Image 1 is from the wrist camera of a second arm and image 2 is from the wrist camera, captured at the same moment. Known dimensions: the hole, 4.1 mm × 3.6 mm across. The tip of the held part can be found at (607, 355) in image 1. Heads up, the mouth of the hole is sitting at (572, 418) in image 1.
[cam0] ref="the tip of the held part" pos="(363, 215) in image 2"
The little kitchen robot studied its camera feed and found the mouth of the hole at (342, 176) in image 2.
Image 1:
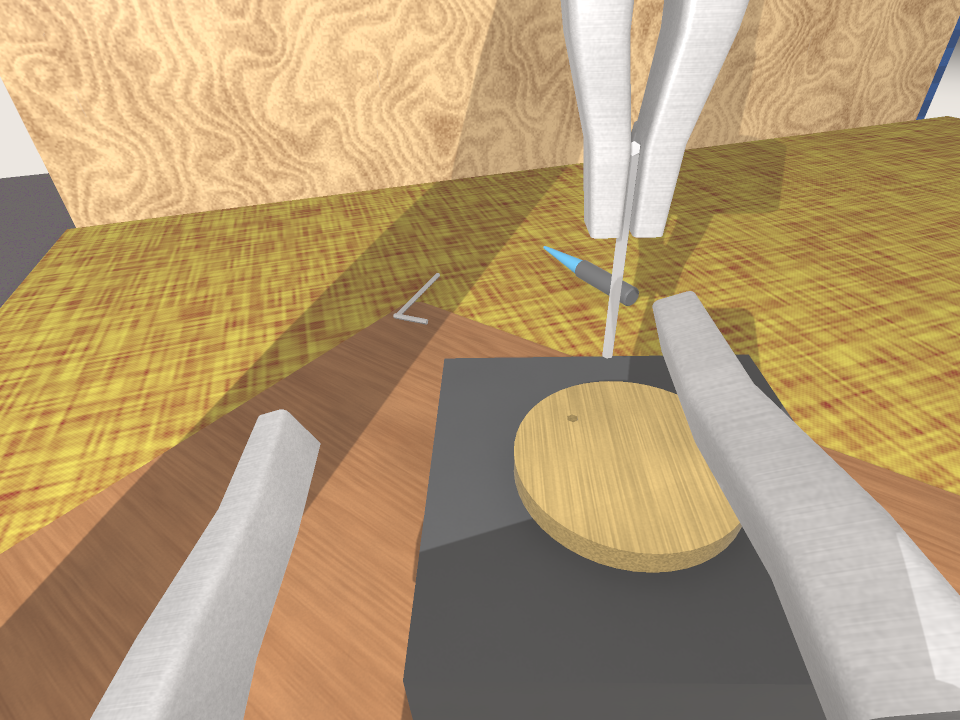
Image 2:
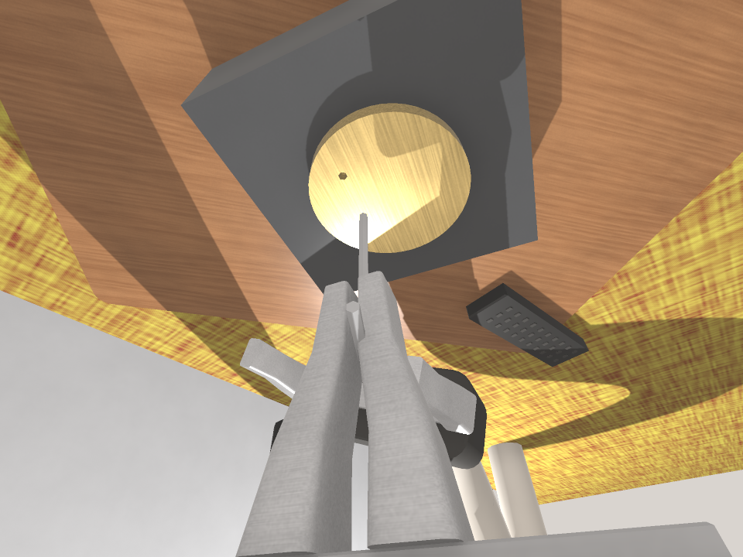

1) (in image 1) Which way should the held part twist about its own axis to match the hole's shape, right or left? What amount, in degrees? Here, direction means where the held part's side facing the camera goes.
Unclear from this view: probably between 6° right and 39° right. I'd look again from closer, or from another side.
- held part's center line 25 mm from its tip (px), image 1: (616, 285)
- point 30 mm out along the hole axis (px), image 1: (579, 348)
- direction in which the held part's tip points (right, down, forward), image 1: [0.04, 0.81, 0.59]
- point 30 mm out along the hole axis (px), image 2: (340, 216)
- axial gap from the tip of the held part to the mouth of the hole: 29.5 mm
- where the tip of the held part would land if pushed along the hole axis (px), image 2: (363, 176)
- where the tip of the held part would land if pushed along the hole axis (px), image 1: (598, 424)
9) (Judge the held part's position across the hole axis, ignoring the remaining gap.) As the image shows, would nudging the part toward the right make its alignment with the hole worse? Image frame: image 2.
Yes
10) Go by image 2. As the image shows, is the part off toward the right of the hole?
Yes
